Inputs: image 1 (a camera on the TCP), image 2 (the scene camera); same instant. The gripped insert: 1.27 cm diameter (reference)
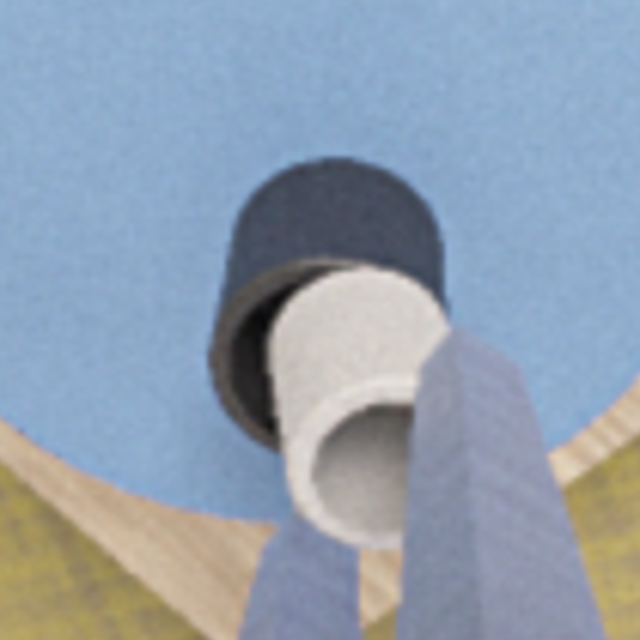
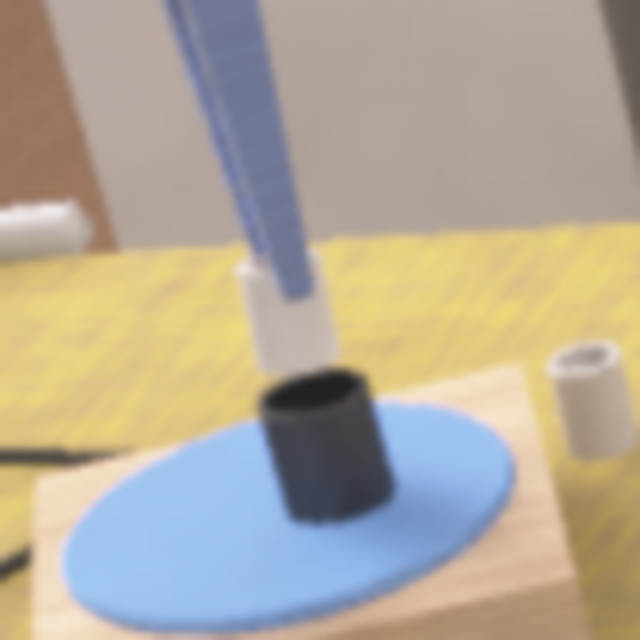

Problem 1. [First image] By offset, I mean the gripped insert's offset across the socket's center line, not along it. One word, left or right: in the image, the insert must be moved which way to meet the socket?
left
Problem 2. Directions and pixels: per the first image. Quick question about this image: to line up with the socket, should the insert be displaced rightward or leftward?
It should be displaced leftward.
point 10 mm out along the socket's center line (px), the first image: (321, 440)
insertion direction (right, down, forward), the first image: [0.02, -0.44, 0.90]
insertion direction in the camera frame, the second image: [0.15, 0.85, 0.51]
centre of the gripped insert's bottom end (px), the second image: (299, 362)
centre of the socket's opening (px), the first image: (327, 367)
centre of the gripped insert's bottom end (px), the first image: (360, 350)
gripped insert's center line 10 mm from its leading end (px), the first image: (377, 420)
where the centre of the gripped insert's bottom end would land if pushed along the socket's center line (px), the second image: (304, 382)
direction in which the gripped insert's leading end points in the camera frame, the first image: [-0.12, -0.41, 0.91]
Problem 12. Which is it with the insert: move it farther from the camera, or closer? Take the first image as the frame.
Move it farther from the camera, 3.5 mm.
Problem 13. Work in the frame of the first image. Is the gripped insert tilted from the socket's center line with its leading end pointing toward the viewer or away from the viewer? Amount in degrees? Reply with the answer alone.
away, 3 degrees
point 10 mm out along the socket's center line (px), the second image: (295, 331)
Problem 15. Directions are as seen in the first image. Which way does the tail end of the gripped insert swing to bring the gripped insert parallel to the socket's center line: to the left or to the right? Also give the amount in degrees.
left, 8 degrees
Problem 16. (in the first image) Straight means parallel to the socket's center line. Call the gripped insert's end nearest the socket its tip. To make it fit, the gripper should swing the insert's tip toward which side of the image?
Right
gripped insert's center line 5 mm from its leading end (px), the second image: (293, 330)
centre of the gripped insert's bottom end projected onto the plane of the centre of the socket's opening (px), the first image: (361, 327)
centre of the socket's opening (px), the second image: (311, 391)
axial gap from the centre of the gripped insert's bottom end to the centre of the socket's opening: 3.4 mm
